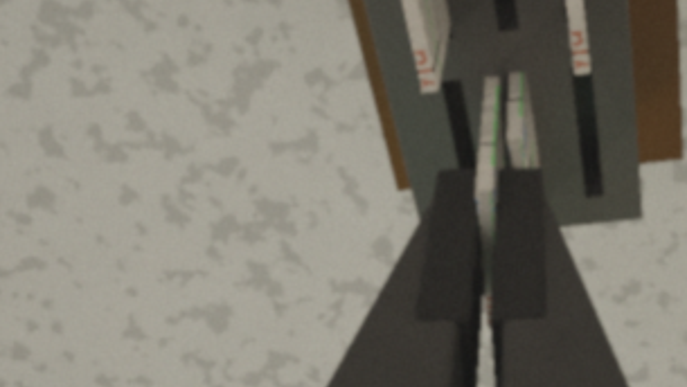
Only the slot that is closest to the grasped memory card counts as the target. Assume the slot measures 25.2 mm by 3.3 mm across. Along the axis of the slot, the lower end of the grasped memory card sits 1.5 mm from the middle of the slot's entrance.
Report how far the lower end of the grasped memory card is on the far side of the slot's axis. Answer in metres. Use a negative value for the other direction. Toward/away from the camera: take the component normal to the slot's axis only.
-0.002
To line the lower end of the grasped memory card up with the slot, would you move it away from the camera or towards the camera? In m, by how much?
Away, 0.002 m
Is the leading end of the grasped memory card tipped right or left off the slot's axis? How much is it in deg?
0°
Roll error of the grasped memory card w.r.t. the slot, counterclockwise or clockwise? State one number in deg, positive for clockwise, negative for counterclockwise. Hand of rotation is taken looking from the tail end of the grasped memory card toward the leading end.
+6
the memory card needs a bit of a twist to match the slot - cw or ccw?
ccw
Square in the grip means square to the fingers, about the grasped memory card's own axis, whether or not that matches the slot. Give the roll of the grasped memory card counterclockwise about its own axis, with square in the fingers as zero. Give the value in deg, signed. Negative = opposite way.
0
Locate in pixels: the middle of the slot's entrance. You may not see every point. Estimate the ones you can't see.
(464, 148)
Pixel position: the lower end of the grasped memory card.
(496, 143)
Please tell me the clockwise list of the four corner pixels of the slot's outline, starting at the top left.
(440, 81), (461, 79), (486, 208), (467, 210)
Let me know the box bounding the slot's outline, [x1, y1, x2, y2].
[440, 79, 486, 210]
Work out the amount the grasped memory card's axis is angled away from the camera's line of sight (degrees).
30°
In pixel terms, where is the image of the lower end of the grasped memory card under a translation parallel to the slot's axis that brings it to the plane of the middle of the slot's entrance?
(496, 138)
